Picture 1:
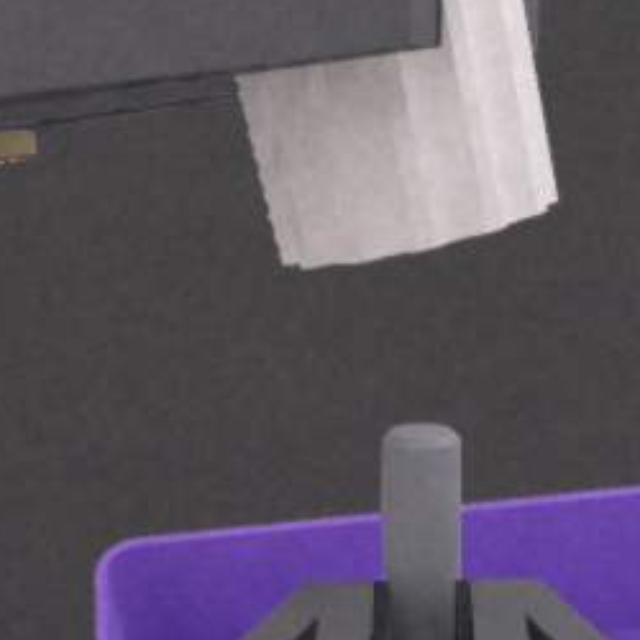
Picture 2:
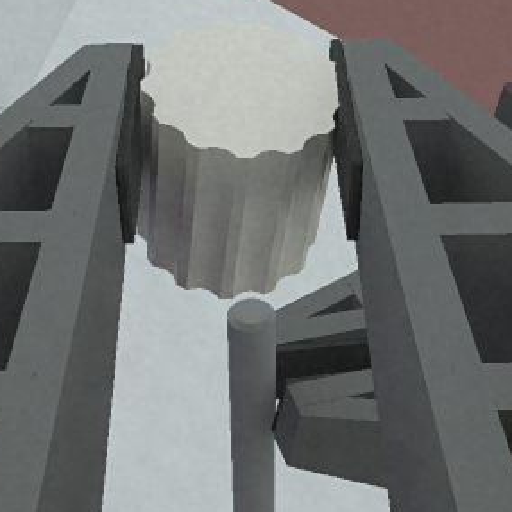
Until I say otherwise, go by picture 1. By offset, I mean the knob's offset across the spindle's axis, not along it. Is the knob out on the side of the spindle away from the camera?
Yes
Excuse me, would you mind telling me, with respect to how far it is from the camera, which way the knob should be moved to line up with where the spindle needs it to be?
Nearer the camera
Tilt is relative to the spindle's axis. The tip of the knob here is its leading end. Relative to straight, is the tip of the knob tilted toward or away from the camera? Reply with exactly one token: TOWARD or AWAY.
AWAY
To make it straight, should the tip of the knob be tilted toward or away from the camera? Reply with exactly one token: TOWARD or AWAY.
TOWARD
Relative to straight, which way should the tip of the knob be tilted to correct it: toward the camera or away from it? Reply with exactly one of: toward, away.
toward
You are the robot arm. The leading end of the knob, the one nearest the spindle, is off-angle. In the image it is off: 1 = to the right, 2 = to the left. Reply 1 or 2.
1
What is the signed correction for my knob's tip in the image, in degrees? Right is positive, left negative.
-12°
